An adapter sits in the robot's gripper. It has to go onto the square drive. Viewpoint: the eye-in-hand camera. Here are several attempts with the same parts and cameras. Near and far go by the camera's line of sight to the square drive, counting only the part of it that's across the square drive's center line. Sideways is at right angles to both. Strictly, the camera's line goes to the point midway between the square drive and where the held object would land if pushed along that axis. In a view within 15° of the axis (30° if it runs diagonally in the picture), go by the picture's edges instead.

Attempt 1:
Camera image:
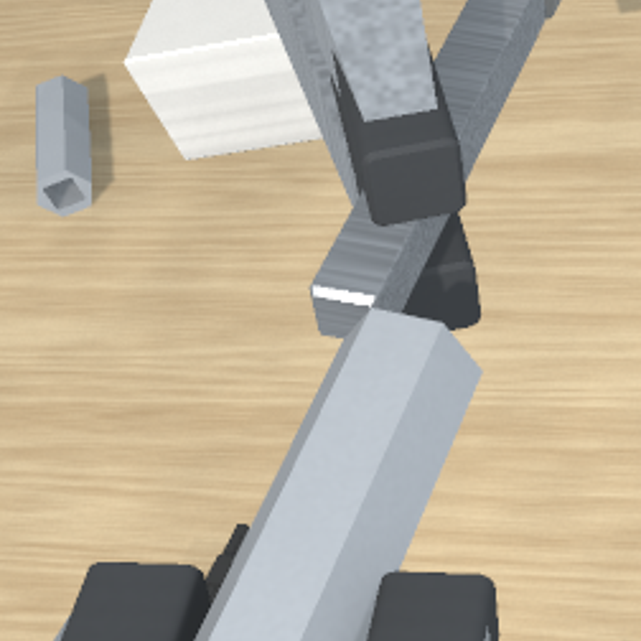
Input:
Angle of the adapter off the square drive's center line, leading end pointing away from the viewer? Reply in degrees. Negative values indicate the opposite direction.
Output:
-3
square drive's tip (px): [345, 320]
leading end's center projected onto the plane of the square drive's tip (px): [419, 340]

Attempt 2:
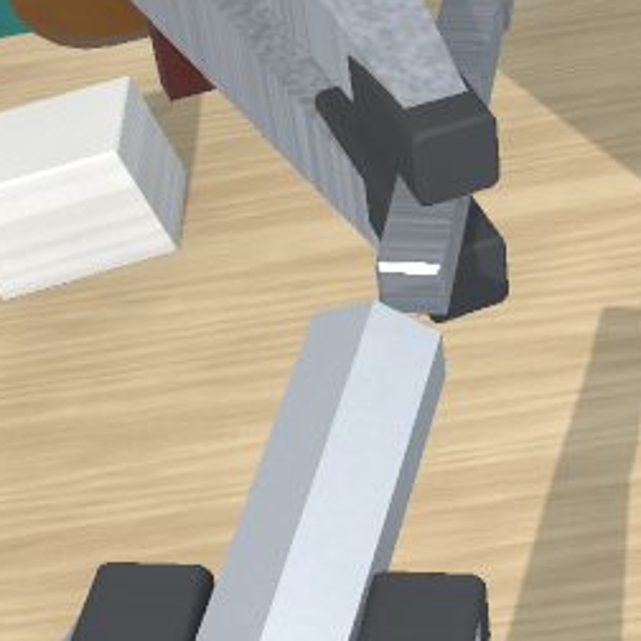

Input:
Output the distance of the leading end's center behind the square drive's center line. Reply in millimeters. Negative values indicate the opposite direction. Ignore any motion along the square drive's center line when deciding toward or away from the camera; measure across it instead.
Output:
-5.6

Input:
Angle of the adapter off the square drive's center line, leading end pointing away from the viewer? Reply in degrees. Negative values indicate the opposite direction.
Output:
-12
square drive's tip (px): [410, 293]
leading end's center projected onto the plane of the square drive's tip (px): [404, 245]

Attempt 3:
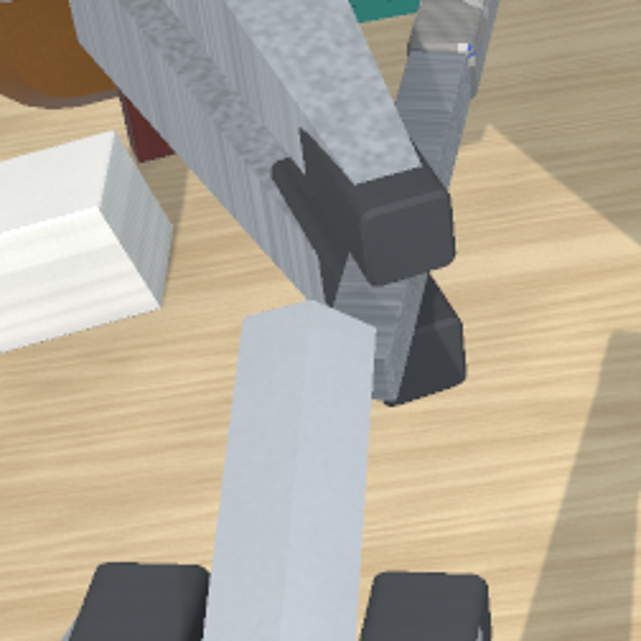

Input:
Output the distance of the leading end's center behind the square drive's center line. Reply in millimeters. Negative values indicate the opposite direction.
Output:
-4.0

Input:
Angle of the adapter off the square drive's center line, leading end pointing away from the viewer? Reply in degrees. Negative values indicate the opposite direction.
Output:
-8
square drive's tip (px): [357, 378]
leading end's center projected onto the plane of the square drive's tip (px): [311, 332]

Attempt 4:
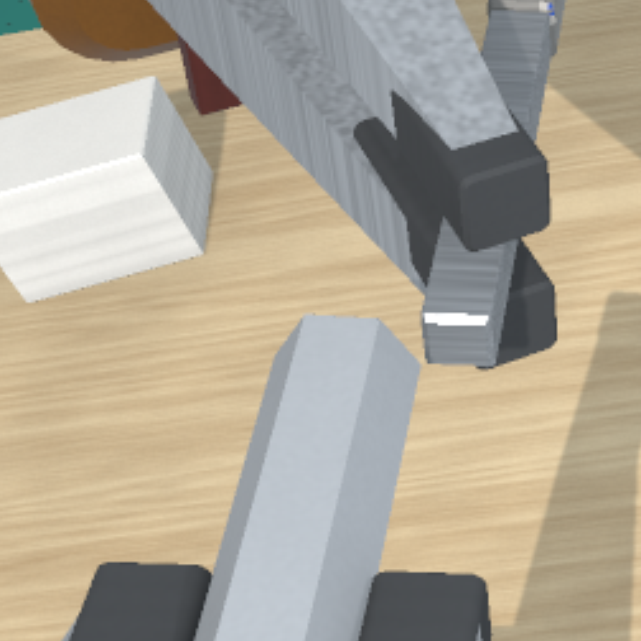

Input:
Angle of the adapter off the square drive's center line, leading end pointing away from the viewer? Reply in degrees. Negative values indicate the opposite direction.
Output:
-3
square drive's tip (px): [457, 344]
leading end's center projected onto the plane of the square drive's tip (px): [354, 338]

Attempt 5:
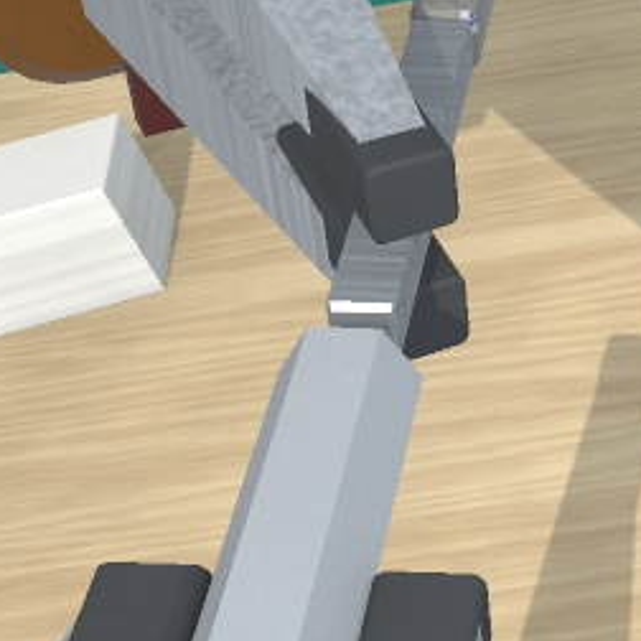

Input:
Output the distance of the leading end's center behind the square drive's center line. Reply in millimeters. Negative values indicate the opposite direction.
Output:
0.0

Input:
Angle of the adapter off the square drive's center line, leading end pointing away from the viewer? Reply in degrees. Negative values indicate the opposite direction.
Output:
0
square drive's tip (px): [362, 333]
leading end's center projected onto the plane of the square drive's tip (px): [362, 333]

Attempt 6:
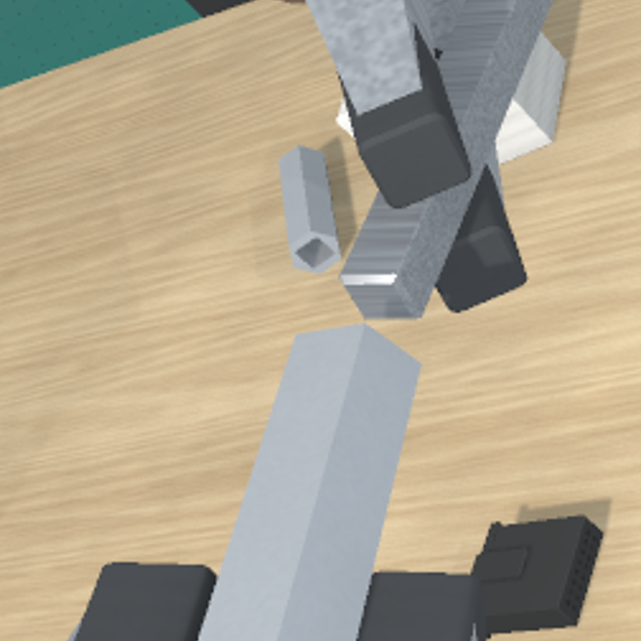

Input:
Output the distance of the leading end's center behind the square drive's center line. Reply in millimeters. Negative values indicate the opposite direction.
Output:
-3.3

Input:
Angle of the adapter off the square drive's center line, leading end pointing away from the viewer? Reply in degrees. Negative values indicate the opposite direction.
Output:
13
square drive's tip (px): [378, 301]
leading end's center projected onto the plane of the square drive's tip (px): [391, 285]

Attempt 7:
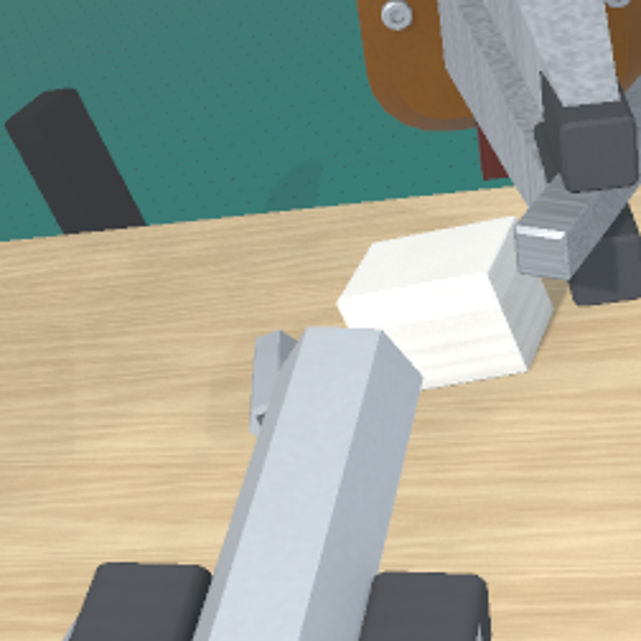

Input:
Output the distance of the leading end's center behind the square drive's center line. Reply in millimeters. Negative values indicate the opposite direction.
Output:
-9.4
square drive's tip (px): [539, 256]
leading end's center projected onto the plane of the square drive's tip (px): [533, 163]
